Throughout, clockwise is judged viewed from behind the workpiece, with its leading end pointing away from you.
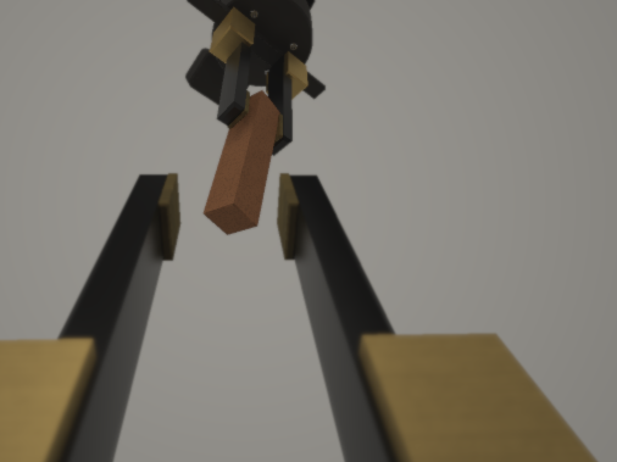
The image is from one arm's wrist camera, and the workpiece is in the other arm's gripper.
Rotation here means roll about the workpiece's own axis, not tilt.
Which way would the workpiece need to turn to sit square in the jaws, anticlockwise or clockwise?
Clockwise
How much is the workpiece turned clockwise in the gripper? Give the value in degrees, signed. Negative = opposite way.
-15
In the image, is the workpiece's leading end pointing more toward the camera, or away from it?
Toward
